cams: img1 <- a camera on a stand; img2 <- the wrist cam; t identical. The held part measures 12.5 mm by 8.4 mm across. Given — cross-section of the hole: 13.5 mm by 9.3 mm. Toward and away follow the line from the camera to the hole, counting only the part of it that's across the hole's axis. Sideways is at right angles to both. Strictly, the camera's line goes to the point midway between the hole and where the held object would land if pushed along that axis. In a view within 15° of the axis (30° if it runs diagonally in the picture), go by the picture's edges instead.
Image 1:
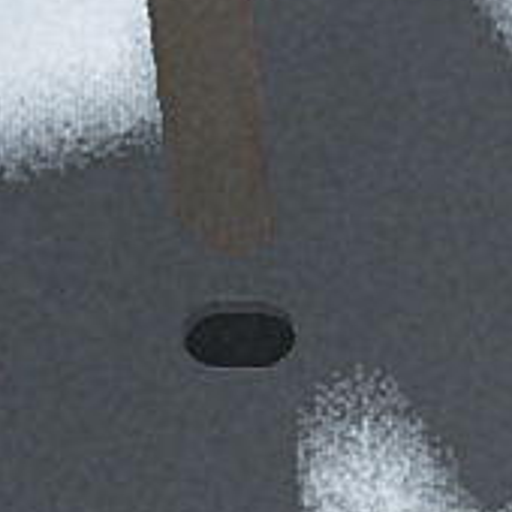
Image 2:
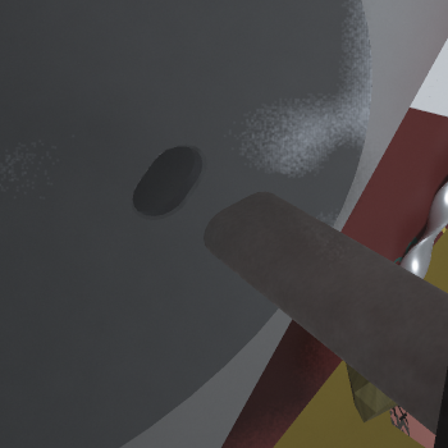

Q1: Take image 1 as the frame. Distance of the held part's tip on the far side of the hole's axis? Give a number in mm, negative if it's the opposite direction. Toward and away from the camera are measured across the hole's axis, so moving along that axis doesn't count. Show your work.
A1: Image 1: tip at x=224, y=222, hole at x=238, y=331
Image 2: tip at x=244, y=222, hole at x=170, y=181
Let g be the gap along the axis, d the offset away from image 1's camera, and s the offset to the right in image 1
s ≈ 0.2 mm
In image 1 it looks 12.5 mm out along the axis: 0.54 g + 0.84 d = 12.5
In image 2 it looks 12.7 mm out along the axis: 0.57 g - 0.77 d - 0.3 s = 12.7
Solving: g = 22.7 mm, d = 0.3 mm
So: 0.3

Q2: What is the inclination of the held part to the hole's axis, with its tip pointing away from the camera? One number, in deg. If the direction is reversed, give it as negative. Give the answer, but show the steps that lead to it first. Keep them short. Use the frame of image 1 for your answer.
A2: Tip at x=224, y=222
30 mm back along its center line: x=202, y=33
If it were straight, that would be at x=200, y=69
The difference has a component of 37.5 px away from the camera
At about 7.45 px/mm, that's 37.5 / 7.45 = 5.0 mm
Its rear end leans asin(5.0 / 30) = 10° that way, so its tip points toward the camera
So: -10

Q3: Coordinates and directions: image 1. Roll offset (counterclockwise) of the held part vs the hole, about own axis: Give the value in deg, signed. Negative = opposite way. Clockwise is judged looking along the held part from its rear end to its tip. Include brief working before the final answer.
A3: Across its tip, its midline runs from x=198, y=243 to x=249, y=202
Matched to the hole, that would run from x=220, y=249 to x=228, y=196
So it's rolled about 37° clockwise
So: -37
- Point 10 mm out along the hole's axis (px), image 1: x=231, y=286
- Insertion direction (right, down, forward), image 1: [0.00, 0.55, 0.84]
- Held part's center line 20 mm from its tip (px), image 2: x=306, y=265
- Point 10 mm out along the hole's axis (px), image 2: x=201, y=199
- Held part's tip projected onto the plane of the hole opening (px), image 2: x=169, y=180
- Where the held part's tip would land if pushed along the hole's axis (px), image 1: x=240, y=329

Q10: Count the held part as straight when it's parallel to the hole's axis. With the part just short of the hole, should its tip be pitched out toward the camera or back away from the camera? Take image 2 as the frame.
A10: Out toward the camera

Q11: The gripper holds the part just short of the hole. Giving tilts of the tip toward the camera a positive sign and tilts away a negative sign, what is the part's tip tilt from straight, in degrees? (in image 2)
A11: -10°
